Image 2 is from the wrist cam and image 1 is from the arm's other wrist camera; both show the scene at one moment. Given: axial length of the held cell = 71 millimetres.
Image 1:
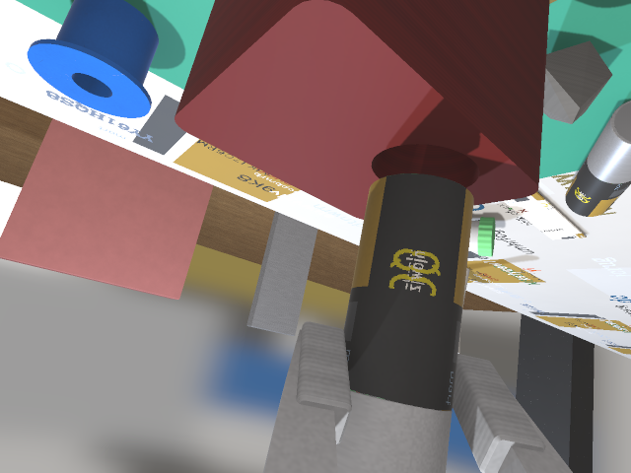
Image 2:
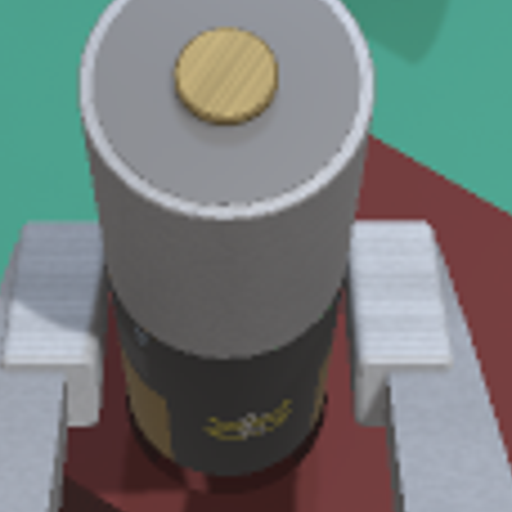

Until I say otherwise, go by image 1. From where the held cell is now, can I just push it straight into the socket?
Yes. It's lined up and straight, so guide it straight in.
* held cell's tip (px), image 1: [419, 195]
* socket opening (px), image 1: [423, 171]
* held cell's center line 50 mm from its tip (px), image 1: [381, 459]
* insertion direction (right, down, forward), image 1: [0.20, -0.94, 0.27]
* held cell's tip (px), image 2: [226, 381]
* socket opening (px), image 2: [226, 396]
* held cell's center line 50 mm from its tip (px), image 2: [226, 194]
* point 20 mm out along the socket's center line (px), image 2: [226, 337]
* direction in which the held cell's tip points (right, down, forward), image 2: [0.00, 0.34, 0.94]
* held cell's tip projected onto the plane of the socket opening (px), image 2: [226, 396]
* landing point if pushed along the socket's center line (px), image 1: [423, 171]
